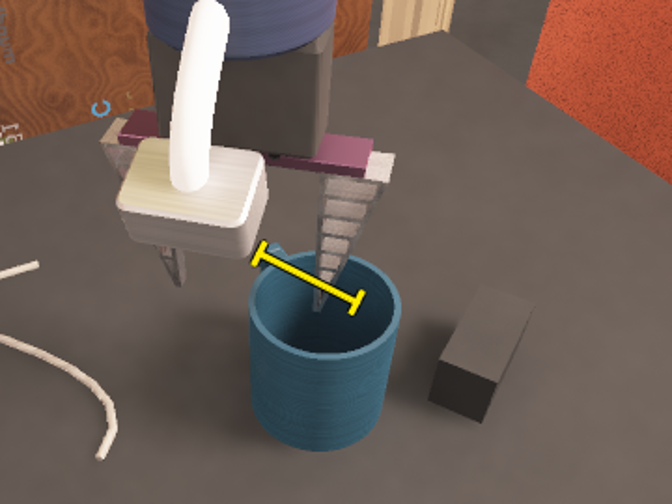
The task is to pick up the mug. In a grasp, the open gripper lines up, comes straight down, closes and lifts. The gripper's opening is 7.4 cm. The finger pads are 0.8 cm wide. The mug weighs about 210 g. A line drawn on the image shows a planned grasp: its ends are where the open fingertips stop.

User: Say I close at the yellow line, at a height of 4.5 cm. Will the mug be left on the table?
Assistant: Yes
